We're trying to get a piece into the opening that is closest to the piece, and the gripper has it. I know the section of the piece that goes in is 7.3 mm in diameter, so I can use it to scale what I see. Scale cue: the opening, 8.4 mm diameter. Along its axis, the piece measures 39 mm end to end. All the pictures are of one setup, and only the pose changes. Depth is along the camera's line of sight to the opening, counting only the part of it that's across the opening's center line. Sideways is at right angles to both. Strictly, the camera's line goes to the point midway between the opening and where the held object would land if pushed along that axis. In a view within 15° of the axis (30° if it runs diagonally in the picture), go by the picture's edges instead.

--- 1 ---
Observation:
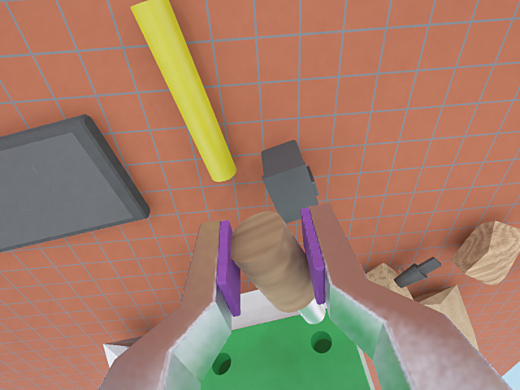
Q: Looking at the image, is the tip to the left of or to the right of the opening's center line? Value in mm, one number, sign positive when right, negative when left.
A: +1.5
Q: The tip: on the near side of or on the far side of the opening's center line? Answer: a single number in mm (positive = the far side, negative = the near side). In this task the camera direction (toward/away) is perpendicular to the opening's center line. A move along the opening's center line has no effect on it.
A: -3.8
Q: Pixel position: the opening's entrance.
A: [321, 341]
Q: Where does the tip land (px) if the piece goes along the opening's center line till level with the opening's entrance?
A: [328, 350]

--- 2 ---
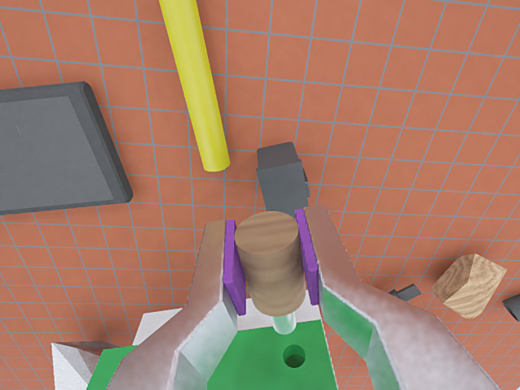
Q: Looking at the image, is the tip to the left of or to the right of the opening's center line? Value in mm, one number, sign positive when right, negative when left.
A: -1.1
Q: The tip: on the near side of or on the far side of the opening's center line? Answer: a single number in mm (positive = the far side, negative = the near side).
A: -1.2
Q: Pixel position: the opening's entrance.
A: [294, 355]
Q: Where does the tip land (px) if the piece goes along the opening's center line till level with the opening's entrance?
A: [291, 359]

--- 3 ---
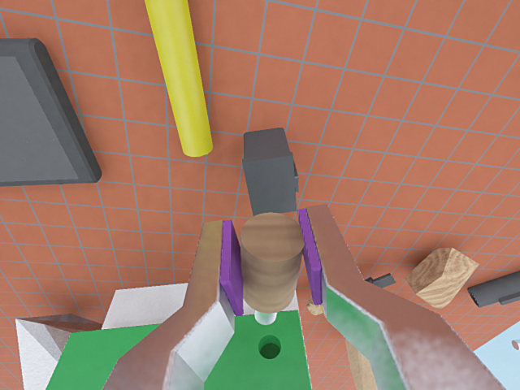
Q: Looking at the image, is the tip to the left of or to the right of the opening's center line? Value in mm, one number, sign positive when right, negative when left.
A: 0.0
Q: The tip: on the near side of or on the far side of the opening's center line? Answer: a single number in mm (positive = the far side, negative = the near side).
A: +3.2
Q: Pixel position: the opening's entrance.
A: [269, 346]
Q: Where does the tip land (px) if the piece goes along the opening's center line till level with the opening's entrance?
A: [268, 337]

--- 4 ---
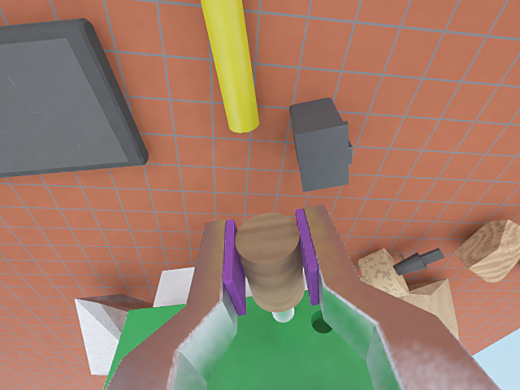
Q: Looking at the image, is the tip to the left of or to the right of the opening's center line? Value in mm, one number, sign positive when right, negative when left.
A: -13.2
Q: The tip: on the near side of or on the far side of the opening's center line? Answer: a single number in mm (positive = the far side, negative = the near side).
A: -1.0
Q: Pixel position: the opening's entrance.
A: [322, 321]
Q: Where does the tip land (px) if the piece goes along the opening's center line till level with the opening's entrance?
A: [286, 327]

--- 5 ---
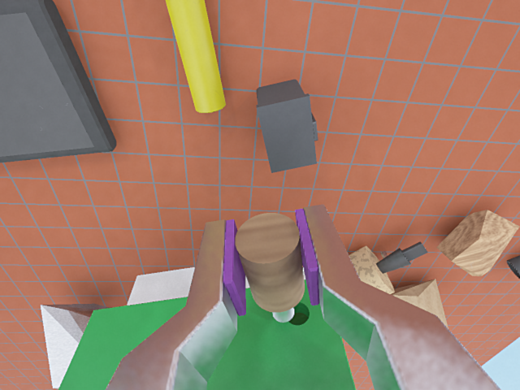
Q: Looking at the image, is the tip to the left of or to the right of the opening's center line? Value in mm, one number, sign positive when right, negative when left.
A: -4.6
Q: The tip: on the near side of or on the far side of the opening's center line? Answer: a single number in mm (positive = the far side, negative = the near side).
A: -0.4
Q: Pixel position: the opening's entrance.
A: [297, 313]
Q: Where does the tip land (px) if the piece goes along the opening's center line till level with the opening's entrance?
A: [284, 316]

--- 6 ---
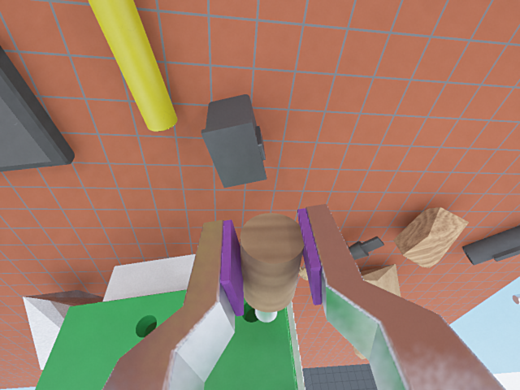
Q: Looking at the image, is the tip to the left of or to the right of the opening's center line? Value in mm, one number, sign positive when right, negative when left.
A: +4.5
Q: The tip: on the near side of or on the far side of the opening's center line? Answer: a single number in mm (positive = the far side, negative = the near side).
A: -7.3
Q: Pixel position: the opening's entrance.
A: [252, 311]
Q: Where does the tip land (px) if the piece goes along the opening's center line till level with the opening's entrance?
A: [270, 323]

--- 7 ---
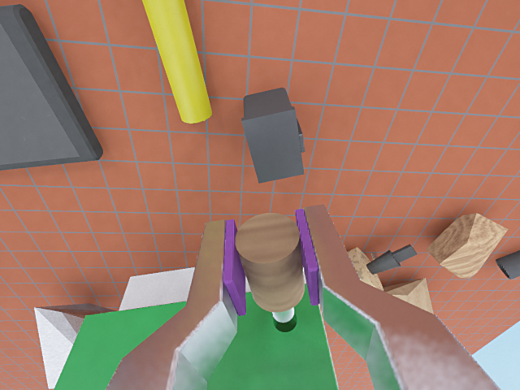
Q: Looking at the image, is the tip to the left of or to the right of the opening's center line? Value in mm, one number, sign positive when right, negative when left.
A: 0.0
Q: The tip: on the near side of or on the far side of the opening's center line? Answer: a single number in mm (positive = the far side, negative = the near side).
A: 0.0
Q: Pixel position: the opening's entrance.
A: [285, 320]
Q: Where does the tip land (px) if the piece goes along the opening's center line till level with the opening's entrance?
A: [285, 320]

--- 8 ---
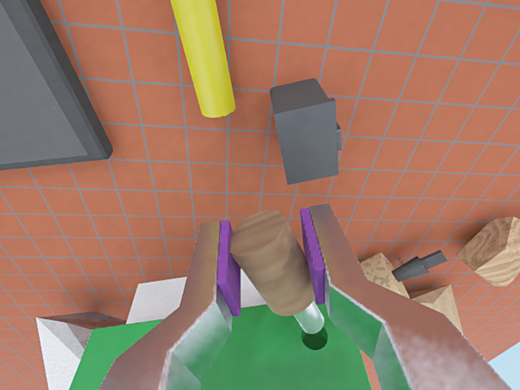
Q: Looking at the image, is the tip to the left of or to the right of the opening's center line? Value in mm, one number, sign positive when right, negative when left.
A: -0.1
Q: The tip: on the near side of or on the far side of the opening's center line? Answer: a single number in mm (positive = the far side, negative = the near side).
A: +1.7
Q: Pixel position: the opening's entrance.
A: [314, 335]
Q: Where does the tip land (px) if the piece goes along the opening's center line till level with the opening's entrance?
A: [313, 330]
